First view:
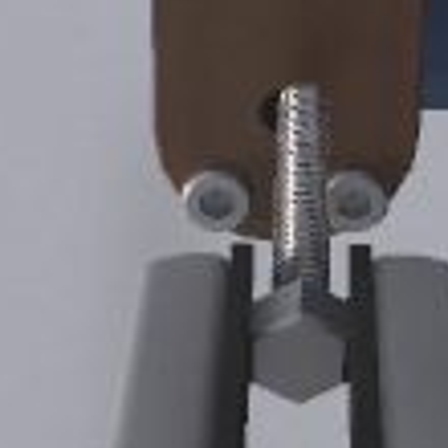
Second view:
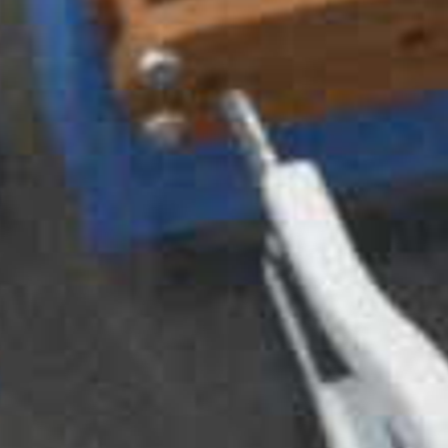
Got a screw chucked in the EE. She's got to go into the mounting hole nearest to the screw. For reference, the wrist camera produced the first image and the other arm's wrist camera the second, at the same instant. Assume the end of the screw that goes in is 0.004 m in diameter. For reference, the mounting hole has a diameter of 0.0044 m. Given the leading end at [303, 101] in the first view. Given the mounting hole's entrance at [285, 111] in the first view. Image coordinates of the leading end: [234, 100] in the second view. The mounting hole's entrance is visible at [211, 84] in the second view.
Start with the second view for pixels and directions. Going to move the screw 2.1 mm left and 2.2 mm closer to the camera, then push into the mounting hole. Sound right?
Yes. It's already straight, so go ahead.

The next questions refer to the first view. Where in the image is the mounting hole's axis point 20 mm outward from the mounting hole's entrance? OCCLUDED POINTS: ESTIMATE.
[279, 263]

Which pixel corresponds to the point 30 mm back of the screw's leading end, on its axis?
[299, 357]

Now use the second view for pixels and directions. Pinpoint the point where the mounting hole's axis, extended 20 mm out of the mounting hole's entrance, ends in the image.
[252, 179]

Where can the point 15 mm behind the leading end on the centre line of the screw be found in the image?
[265, 171]

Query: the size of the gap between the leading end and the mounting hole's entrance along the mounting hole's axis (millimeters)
2.6 mm

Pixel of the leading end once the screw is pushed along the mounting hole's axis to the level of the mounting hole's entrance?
[229, 88]

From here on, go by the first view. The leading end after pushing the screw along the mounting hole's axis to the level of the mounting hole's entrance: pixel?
[304, 84]
